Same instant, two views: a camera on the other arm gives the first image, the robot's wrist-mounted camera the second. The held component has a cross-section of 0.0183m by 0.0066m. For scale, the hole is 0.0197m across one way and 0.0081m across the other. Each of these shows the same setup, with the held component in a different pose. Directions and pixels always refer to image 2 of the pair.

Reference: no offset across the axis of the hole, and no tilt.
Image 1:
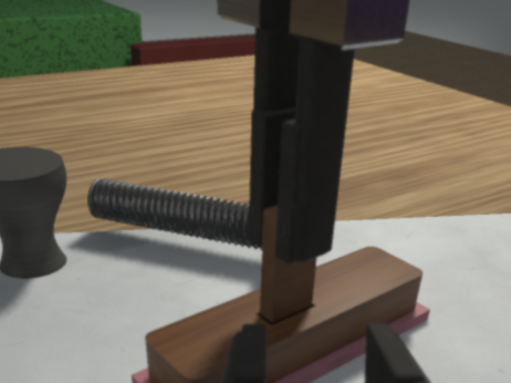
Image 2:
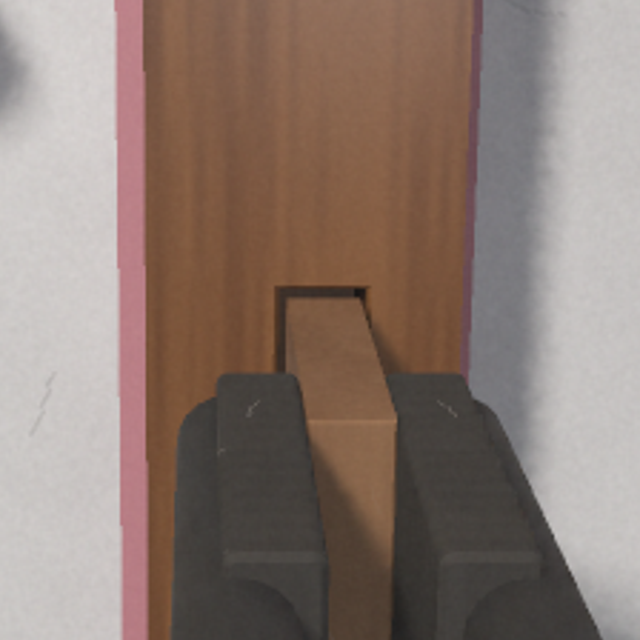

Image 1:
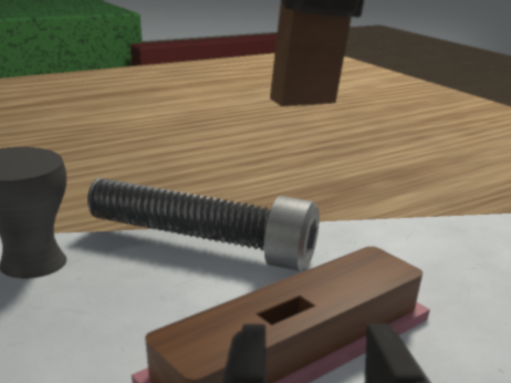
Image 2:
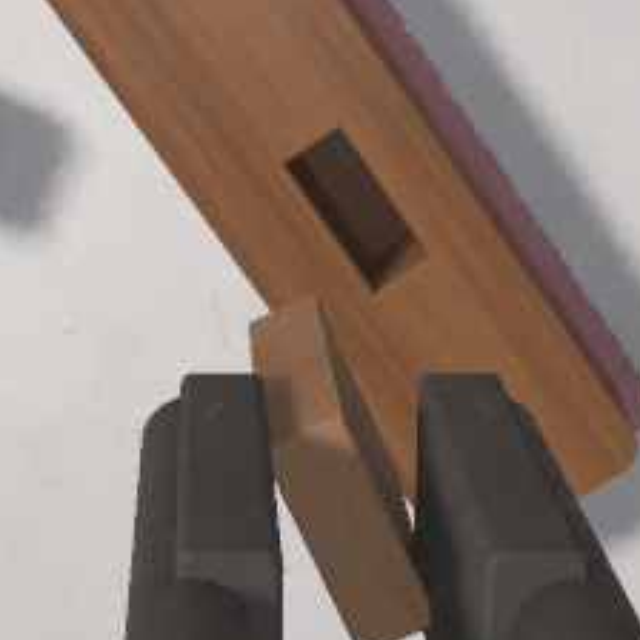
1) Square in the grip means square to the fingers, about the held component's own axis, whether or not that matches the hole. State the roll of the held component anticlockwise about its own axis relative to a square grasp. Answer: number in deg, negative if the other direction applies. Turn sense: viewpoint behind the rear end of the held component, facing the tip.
25
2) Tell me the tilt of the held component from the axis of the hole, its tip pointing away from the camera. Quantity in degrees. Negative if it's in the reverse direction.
4
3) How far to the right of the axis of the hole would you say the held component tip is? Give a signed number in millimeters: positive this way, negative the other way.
-4.2
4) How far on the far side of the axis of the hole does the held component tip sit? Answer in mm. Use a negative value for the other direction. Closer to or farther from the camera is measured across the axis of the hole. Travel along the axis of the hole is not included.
-1.4
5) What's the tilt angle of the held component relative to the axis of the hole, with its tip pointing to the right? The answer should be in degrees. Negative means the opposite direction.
-3
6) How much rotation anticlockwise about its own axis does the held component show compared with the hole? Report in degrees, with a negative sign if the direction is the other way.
-10
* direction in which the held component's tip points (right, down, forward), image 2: [0.00, -0.28, 0.96]
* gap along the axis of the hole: 67.8 mm

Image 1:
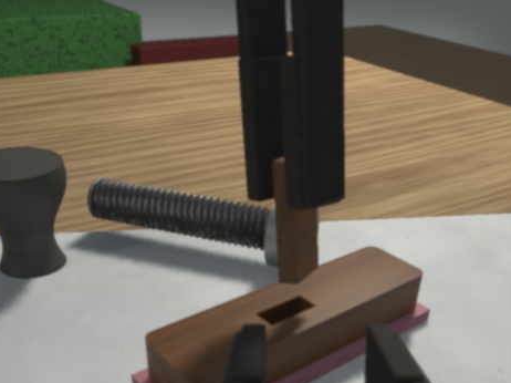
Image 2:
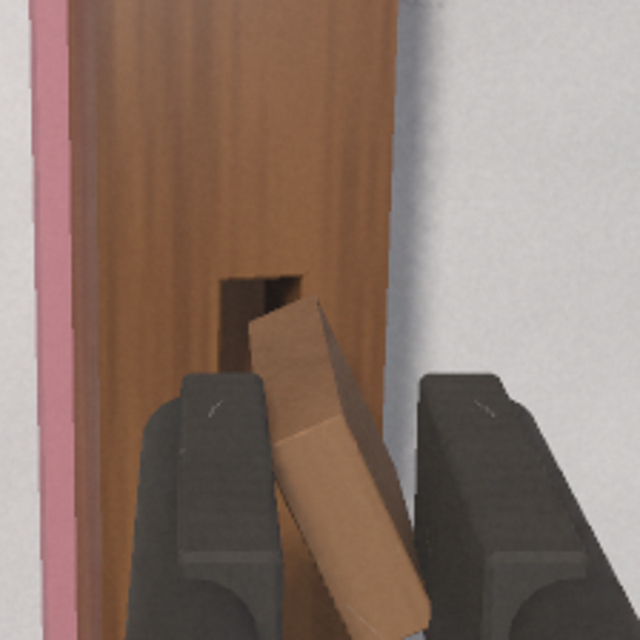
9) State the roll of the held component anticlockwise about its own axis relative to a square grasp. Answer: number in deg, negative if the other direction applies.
25
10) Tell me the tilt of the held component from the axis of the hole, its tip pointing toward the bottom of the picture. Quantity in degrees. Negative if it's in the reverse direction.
3
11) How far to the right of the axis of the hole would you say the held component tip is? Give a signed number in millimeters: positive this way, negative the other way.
2.3
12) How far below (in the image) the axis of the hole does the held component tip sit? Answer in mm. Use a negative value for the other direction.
-2.7
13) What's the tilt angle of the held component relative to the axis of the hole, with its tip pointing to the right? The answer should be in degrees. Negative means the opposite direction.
12
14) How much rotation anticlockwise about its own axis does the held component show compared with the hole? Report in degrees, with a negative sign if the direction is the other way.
25
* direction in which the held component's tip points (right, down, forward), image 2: [0.00, -0.28, 0.96]
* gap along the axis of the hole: 13.9 mm

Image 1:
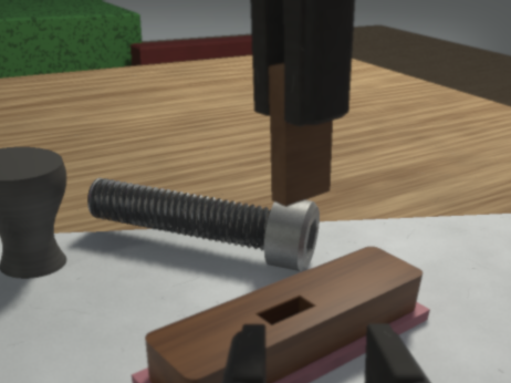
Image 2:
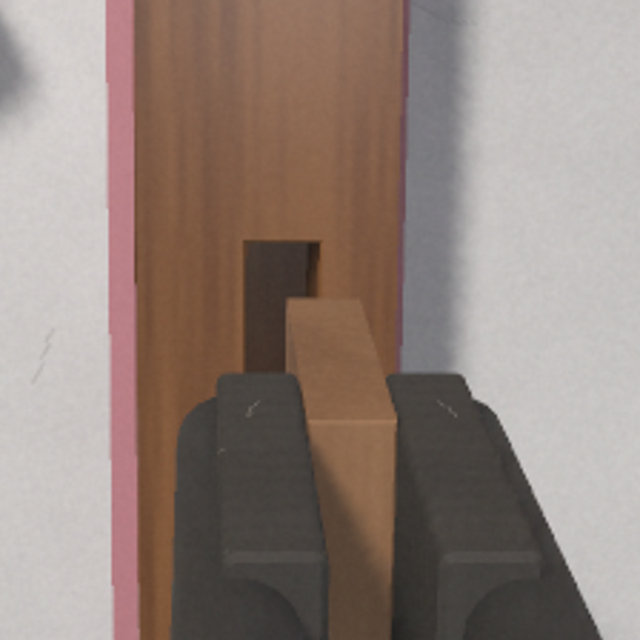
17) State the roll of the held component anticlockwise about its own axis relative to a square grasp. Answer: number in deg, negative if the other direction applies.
0
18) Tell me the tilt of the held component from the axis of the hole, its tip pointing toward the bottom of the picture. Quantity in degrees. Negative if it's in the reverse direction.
-3
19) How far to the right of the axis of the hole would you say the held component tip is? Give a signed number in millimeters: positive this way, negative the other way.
0.2
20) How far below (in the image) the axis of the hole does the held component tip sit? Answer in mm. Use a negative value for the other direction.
-2.7
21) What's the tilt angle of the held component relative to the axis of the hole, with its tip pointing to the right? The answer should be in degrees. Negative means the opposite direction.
2
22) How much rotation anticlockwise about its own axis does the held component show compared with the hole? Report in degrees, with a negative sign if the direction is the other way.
0
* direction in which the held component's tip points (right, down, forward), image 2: [0.00, -0.28, 0.96]
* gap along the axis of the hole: 40.6 mm

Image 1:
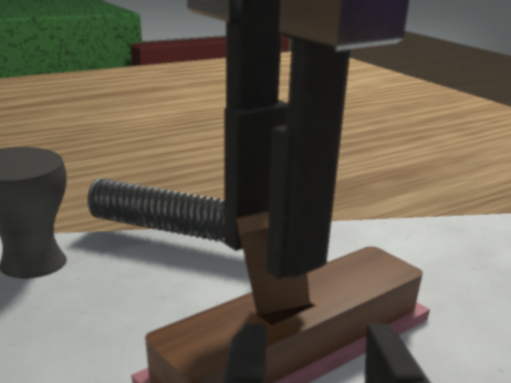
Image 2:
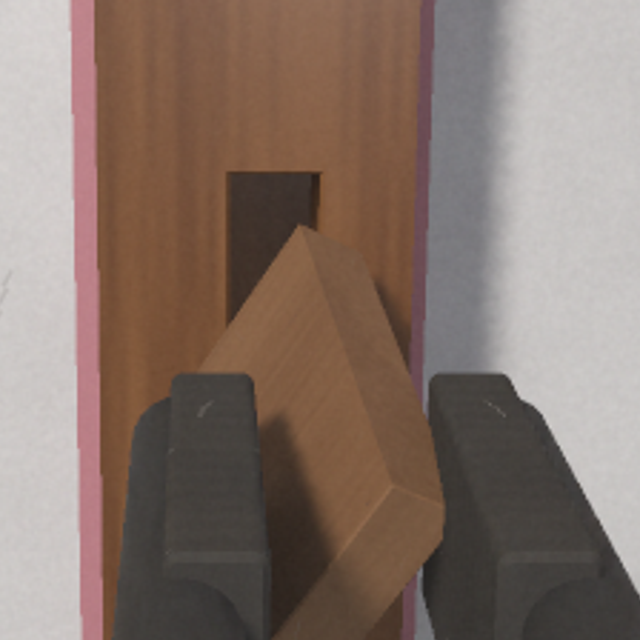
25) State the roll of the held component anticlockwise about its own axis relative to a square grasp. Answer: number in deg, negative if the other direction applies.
-31
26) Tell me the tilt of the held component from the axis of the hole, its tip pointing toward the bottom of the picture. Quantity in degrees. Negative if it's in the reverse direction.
-19
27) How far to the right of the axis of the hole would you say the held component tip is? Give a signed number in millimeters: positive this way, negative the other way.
0.0
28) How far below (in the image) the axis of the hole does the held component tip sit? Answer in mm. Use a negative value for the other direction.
2.2
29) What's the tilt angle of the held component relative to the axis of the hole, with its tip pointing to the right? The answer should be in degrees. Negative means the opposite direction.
-8
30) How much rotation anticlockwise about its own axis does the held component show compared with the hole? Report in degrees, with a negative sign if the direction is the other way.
-30
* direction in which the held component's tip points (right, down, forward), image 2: [-0.14, -0.57, 0.81]
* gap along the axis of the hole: 3.8 mm

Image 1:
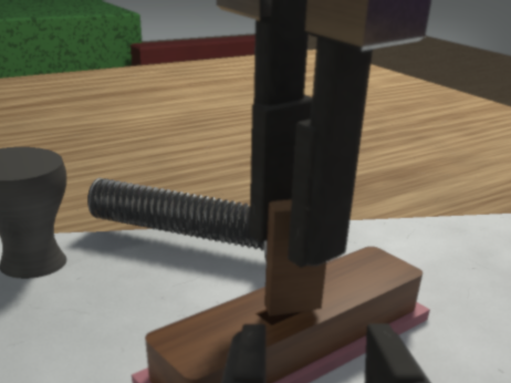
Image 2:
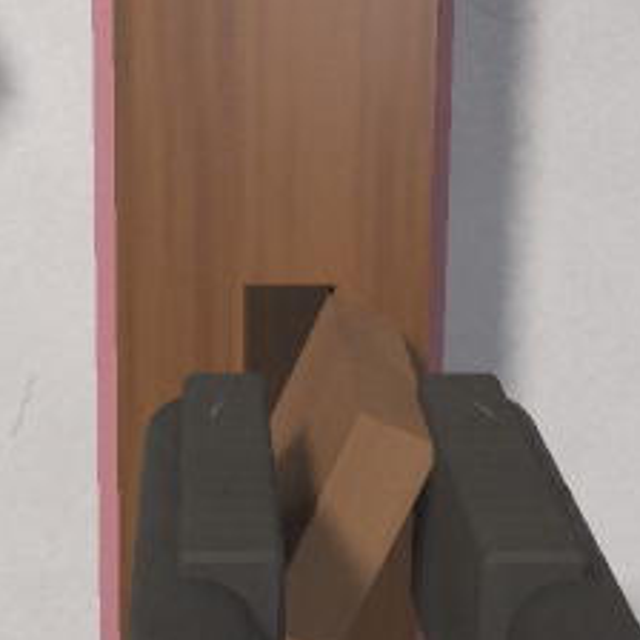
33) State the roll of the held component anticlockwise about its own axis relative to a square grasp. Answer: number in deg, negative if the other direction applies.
-24
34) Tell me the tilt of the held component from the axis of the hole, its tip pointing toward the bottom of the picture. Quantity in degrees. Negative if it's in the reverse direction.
-1
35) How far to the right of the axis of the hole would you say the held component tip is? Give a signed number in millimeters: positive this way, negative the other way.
2.8
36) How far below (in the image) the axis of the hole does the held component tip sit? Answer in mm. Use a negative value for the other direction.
-0.4
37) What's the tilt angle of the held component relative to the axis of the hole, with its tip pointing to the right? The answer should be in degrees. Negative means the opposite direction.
-1
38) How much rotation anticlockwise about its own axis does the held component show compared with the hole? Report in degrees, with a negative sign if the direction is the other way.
-24
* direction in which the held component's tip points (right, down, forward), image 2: [0.00, -0.28, 0.96]
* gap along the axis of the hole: 2.3 mm
